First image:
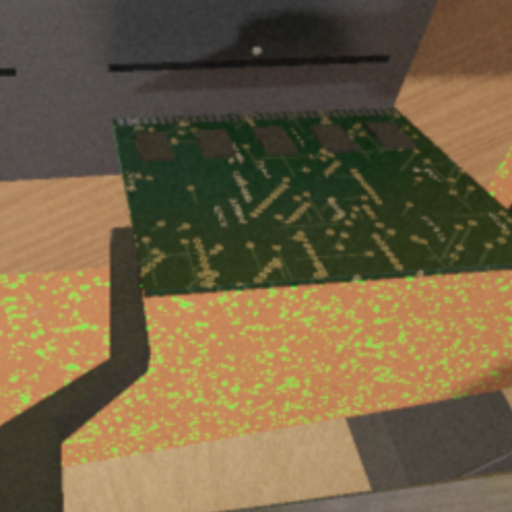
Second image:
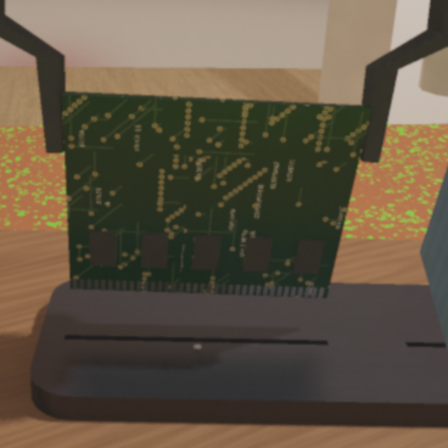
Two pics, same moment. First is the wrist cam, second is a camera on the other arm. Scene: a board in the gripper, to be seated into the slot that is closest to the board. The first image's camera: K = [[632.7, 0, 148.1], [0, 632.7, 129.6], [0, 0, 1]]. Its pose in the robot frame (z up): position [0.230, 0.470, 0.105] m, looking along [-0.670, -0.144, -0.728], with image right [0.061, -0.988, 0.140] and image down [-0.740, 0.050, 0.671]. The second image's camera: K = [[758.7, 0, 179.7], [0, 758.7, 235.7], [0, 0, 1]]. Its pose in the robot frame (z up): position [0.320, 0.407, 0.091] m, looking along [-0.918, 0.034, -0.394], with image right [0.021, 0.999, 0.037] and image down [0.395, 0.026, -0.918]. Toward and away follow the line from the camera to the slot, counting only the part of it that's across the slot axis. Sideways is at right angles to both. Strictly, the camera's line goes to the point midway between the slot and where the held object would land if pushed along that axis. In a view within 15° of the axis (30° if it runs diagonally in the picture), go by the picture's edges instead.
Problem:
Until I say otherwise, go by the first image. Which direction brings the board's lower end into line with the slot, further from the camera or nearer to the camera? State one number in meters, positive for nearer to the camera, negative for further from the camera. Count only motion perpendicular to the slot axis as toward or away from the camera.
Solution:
+0.007

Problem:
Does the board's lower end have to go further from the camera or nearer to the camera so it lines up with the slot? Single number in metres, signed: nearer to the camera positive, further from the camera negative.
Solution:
+0.007

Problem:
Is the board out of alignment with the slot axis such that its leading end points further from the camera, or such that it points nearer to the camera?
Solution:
further

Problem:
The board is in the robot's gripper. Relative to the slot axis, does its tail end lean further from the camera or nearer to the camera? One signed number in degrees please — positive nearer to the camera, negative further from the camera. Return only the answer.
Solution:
+13

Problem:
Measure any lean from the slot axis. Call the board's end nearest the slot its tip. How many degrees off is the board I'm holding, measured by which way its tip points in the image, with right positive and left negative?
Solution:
-6°

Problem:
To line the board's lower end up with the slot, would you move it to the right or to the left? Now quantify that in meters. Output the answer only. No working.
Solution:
0.004 m right
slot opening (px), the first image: x=253, y=63
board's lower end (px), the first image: x=257, y=115
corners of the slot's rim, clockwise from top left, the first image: x=111, y=64, x=388, y=54, x=385, y=62, x=111, y=72
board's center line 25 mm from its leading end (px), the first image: x=290, y=166
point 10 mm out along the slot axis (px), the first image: x=264, y=87
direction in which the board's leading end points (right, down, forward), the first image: [-0.14, -0.46, 0.88]
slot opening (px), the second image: x=196, y=339
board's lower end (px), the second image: x=199, y=292
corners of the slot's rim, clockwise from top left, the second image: x=67, y=334, x=324, y=340, x=326, y=345, x=66, y=339
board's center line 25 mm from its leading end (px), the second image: x=206, y=222
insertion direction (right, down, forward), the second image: [-0.04, 0.92, 0.39]
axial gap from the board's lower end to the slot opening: 0.011 m
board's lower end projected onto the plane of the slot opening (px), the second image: x=197, y=325
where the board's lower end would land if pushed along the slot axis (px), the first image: x=246, y=88
